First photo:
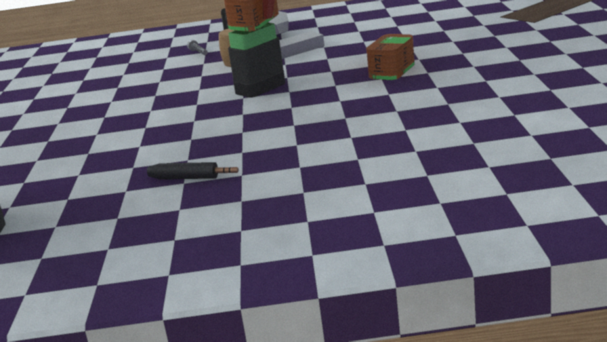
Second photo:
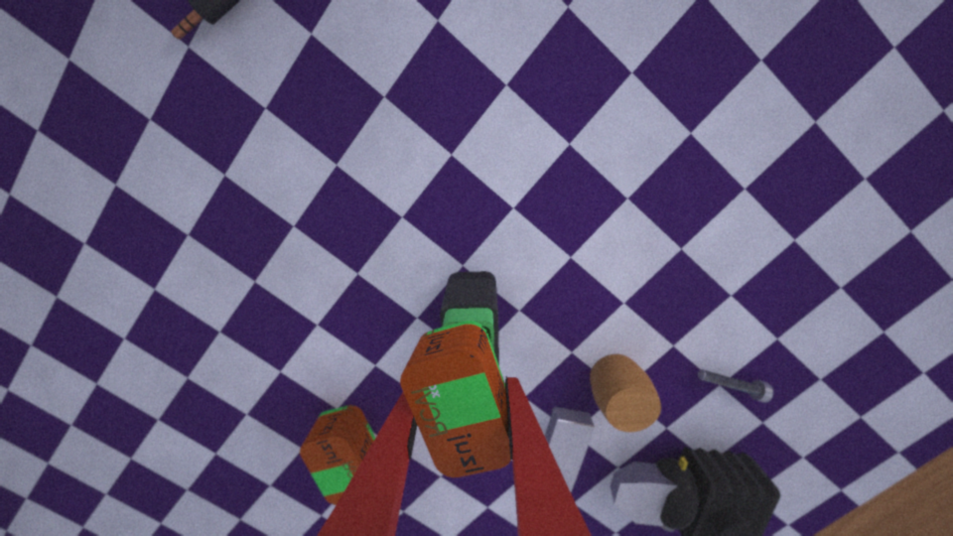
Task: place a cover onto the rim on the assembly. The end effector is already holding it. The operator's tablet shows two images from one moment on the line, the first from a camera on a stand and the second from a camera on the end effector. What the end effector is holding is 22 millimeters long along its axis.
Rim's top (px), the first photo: (251, 28)
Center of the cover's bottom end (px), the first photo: (254, 21)
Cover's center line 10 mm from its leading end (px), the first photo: (252, 7)
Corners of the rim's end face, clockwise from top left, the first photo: (226, 33), (259, 21), (275, 23), (243, 35)
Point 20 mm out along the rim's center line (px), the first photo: (247, 1)
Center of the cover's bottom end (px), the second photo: (466, 376)
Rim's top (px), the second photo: (469, 363)
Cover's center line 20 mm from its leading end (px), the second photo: (458, 412)
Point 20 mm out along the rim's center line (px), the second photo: (467, 398)
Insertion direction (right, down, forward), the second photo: [0.02, -0.32, 0.95]
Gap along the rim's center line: 4.8 mm
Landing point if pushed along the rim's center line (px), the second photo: (466, 369)
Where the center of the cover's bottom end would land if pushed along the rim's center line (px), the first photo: (255, 27)
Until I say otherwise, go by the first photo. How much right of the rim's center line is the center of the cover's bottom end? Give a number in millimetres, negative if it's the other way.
2.6
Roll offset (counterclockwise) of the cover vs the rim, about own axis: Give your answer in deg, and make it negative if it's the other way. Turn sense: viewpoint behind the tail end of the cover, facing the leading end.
16
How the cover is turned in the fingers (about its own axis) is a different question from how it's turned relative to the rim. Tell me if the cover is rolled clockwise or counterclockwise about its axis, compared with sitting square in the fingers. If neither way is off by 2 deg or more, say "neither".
Counterclockwise
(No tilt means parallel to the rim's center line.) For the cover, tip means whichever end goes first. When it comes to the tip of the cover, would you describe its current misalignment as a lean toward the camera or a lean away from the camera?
Away
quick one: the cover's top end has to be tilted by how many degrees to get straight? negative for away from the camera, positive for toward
-5°
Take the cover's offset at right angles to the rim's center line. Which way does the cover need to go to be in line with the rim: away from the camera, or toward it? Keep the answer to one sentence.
It needs to go toward the camera.
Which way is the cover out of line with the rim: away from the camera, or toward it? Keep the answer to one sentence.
It is out of line away from the camera.
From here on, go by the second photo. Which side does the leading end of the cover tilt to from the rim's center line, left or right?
Right
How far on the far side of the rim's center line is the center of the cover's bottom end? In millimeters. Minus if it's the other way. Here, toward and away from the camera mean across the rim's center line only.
2.6
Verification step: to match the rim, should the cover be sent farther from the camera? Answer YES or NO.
NO
